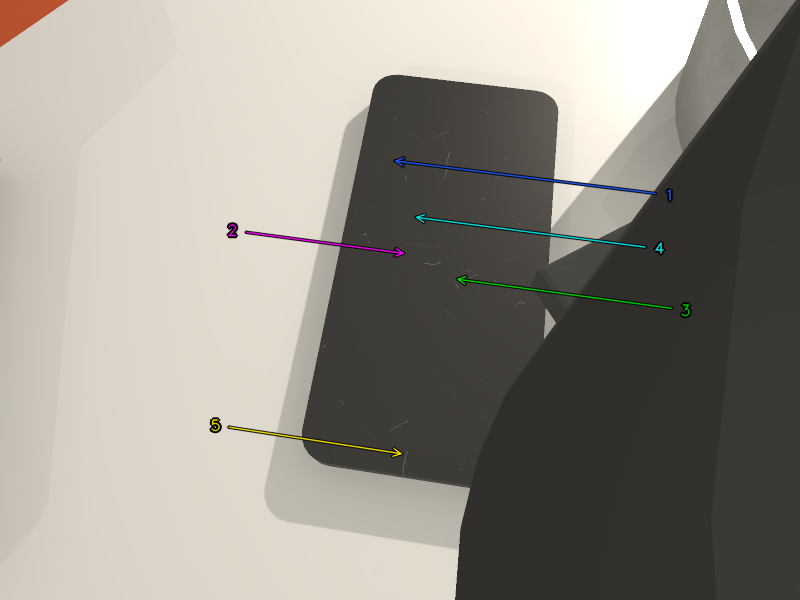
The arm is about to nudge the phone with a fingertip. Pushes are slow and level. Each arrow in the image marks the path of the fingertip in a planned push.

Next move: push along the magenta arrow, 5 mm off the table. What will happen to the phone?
It slides along with almost no turn.
